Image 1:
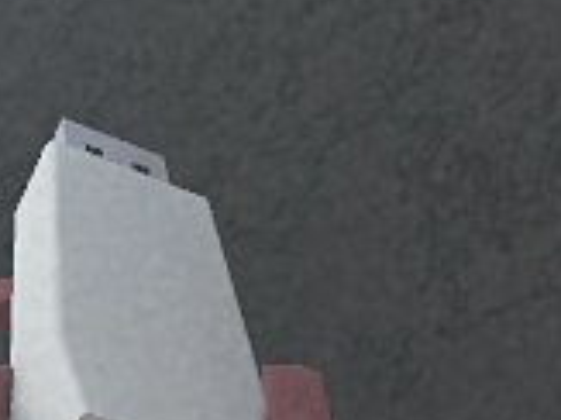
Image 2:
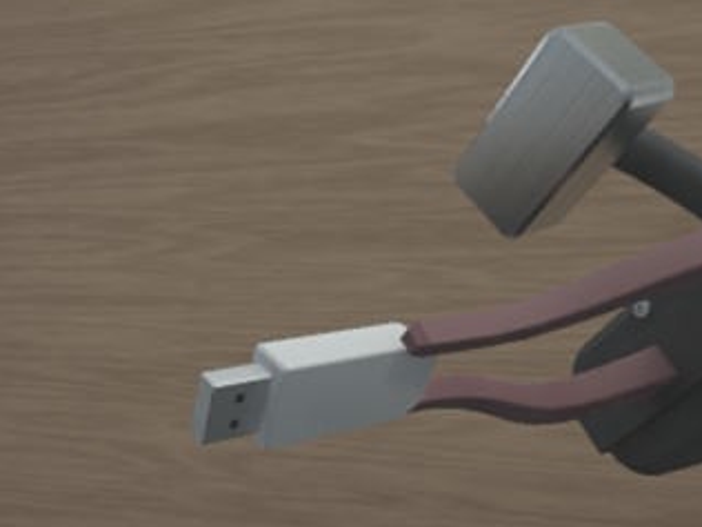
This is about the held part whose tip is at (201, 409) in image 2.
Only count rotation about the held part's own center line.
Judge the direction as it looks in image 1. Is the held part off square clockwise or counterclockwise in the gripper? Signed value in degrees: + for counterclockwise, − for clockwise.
-23.8
